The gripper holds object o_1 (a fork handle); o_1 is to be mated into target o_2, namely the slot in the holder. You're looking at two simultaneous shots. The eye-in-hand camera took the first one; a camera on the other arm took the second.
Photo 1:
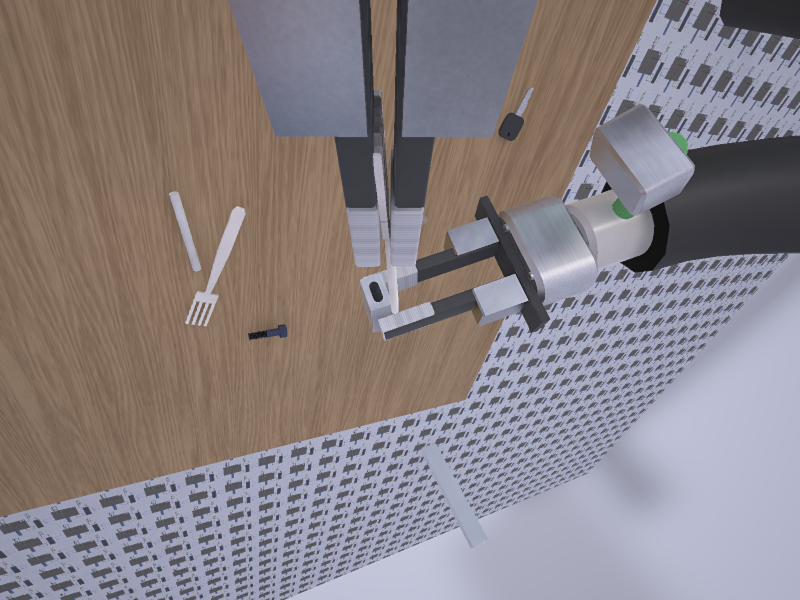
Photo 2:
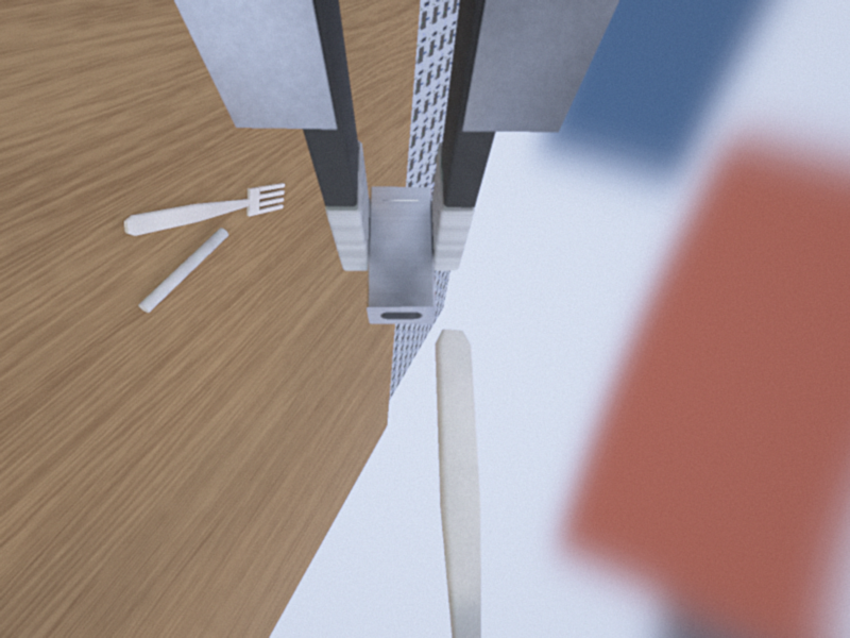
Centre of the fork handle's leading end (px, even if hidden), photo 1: (395, 306)
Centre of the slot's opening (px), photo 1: (376, 291)
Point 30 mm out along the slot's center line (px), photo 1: (374, 267)
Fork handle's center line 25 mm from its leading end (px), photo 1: (393, 288)
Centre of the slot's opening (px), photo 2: (401, 315)
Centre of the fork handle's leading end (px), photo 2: (452, 330)
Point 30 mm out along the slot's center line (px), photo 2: (402, 419)
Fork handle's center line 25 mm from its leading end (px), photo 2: (456, 423)
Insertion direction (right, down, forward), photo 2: [-0.02, -0.93, 0.37]
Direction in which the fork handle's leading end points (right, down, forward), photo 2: [-0.02, -0.95, 0.31]
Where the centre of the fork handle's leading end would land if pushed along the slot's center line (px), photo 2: (451, 307)
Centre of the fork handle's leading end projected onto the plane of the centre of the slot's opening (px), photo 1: (394, 311)
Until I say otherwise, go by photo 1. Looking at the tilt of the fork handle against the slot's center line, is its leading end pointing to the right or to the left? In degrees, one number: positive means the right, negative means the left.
3
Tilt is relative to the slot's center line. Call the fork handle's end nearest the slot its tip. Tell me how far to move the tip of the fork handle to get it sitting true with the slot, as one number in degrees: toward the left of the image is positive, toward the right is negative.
3°
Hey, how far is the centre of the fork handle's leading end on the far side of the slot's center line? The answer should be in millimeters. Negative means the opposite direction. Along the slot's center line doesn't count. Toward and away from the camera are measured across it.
-11.4
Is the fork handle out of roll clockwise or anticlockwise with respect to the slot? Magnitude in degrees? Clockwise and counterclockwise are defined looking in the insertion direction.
19° clockwise
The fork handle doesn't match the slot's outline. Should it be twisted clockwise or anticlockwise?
anticlockwise
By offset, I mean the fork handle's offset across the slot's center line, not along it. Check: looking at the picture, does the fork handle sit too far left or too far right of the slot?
Too far right
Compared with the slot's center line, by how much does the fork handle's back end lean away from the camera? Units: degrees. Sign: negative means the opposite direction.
-1
